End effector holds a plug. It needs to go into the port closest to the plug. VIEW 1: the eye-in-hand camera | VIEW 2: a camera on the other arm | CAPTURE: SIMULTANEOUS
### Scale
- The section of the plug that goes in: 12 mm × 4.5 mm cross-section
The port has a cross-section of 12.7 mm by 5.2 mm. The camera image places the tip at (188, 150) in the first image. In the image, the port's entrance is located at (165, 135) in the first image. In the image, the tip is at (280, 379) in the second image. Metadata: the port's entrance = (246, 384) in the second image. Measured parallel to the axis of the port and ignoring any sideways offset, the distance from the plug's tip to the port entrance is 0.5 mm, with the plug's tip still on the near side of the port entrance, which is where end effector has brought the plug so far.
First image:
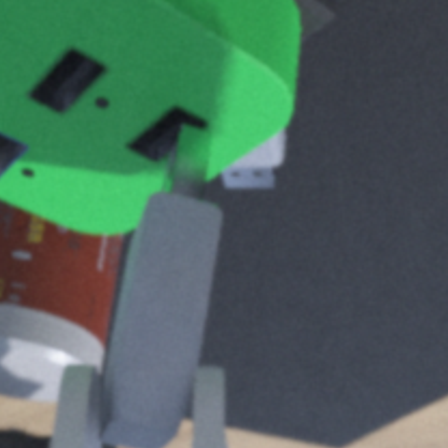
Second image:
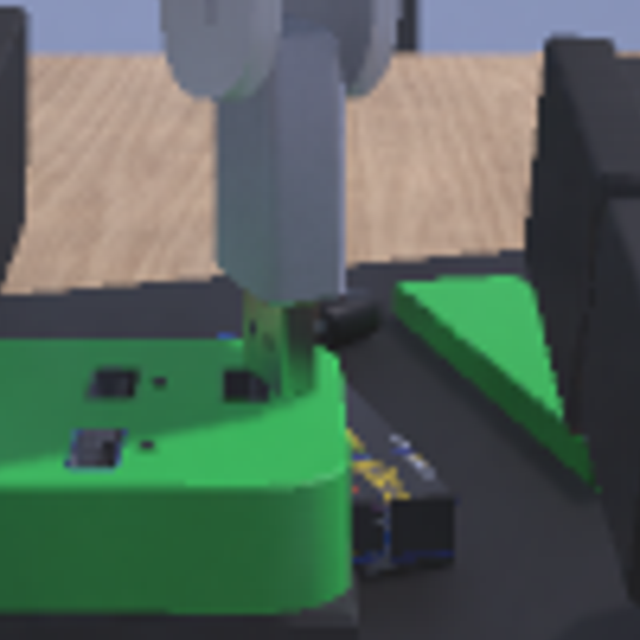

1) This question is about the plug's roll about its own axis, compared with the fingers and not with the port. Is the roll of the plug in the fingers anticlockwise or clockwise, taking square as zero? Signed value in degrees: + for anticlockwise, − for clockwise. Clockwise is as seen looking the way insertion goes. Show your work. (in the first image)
Across its tip, its midline runs from (173, 145) to (203, 154)
Square in the fingers, that would run from (172, 147) to (204, 152)
So it's rolled about 12° clockwise
=> -12
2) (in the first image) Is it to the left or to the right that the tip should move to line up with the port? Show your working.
Tip at (188, 150), port at (165, 135)
Gap along the axis ≈ 0.5 mm
Pushed straight in, it lands at (189, 146)
Its miss has a component of 24.8 px to the right
Scale that way ≈ 7.11 px/mm
Offset = 24.8 / 7.11 = 3.5 mm
=> Left
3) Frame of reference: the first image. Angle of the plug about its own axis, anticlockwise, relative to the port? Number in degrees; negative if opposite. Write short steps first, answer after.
Across its tip, its midline runs from (173, 145) to (203, 154)
Matched to the port, that would run from (175, 143) to (201, 156)
So it's rolled about 22° anticlockwise
=> +22
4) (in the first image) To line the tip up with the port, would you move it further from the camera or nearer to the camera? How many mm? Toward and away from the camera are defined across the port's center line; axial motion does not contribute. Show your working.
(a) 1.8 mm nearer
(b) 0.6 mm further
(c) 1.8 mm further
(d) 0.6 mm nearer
The first image: tip at (188, 150), port at (165, 135)
The second image: tip at (280, 379), port at (246, 384)
Let g be the gap along the axis, d the offset away from the first image's camera, and s the offset to the right in the first image
s ≈ 3.5 mm
In the first image it looks 1.4 mm out along the axis: 0.82 g + 0.58 d - 0.01 s = 1.4
In the second image it looks 0.5 mm out along the axis: 0.96 g - 0.26 d + 0.14 s = 0.5
Solving: g = 0.5 mm, d = 1.8 mm
=> a
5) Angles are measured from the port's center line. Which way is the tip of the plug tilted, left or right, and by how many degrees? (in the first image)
Right, 2 degrees
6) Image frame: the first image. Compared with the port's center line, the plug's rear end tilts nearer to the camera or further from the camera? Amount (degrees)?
Further, 3°
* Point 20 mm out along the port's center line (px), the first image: (146, 263)
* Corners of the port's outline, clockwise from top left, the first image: (126, 146), (176, 105), (207, 123), (156, 162)
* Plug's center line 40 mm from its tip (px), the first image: (139, 420)
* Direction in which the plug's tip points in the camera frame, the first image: [0.16, -0.95, 0.27]
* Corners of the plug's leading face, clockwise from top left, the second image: (243, 365), (278, 360), (318, 393), (281, 399)
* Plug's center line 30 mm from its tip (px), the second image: (277, 130)
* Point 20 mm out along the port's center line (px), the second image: (245, 217)
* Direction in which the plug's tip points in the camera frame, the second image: [0.03, 0.97, 0.23]
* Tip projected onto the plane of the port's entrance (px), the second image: (280, 383)
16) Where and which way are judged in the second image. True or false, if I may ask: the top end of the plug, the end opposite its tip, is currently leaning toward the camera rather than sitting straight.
True
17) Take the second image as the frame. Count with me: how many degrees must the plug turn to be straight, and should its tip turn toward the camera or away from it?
4 degrees, toward the camera.
